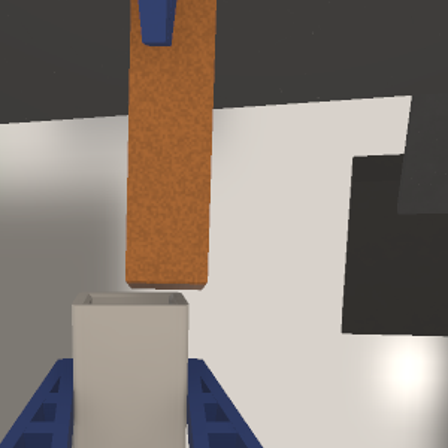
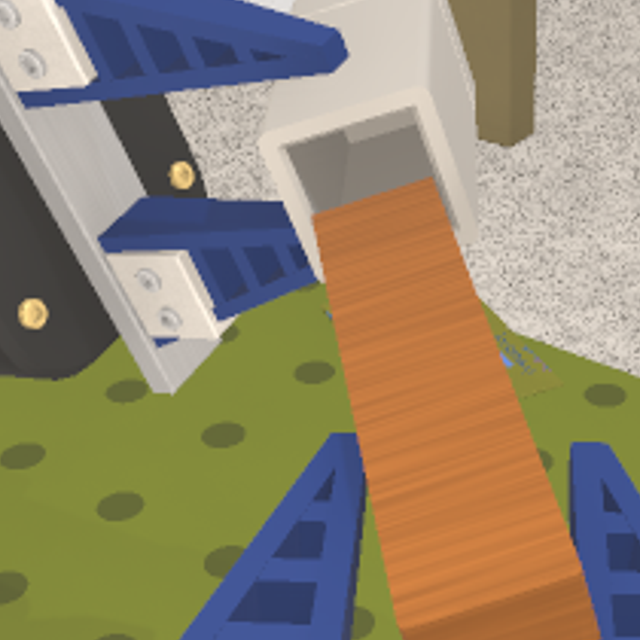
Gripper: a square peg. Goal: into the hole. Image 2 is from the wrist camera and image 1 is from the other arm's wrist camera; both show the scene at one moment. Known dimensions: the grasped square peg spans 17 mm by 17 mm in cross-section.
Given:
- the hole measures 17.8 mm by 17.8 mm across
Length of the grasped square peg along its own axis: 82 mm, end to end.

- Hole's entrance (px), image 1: (130, 298)
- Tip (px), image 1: (166, 286)
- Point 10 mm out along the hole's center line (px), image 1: (130, 251)
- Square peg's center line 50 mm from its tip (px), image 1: (172, 49)
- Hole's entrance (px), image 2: (370, 190)
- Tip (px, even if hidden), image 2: (389, 248)
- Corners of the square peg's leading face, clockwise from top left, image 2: (314, 215), (429, 178), (459, 279), (351, 314)
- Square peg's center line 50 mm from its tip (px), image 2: (451, 459)
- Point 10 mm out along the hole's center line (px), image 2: (367, 226)
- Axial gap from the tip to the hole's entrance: 2.5 mm
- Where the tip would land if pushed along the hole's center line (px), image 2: (389, 239)
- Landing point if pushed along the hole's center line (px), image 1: (166, 298)
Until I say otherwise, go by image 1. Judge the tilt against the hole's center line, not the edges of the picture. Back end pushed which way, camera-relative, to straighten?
Toward the camera.
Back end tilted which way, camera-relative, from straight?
Away from the camera.
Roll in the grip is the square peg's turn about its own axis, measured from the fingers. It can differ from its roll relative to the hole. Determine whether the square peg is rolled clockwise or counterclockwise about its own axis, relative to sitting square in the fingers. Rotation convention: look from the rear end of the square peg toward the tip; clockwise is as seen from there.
Counterclockwise
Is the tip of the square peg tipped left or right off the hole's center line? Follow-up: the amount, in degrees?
Left, 1°
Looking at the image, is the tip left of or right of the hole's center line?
Right
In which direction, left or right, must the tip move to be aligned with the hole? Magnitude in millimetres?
Left, 7.9 mm
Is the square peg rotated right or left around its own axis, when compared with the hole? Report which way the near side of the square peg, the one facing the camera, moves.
Left
